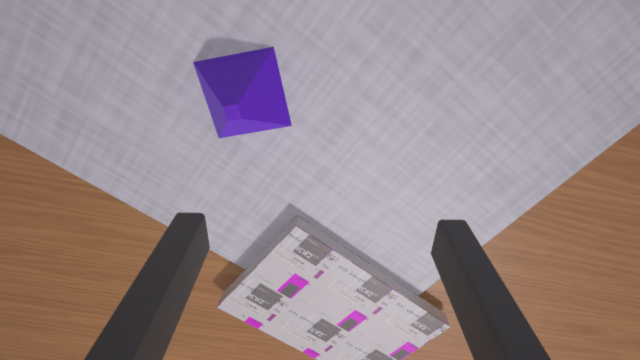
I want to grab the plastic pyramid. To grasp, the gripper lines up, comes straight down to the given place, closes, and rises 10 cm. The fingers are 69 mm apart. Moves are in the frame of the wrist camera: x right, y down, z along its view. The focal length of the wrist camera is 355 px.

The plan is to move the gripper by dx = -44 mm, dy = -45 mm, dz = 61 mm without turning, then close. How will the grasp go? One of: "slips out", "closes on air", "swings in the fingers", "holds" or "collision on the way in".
closes on air

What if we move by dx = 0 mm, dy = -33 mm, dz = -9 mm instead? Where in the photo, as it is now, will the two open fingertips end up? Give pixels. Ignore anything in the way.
(197, 117) and (444, 124)

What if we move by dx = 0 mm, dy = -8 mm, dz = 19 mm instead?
(224, 202) and (417, 207)

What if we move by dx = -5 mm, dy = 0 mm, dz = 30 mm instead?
(220, 221) and (397, 225)

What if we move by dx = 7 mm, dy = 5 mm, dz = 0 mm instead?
(231, 249) and (458, 254)

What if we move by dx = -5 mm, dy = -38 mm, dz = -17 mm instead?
(168, 95) and (436, 103)

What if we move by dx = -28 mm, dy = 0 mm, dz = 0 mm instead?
(115, 232) and (342, 238)

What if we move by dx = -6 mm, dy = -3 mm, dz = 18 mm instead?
(205, 216) and (399, 221)
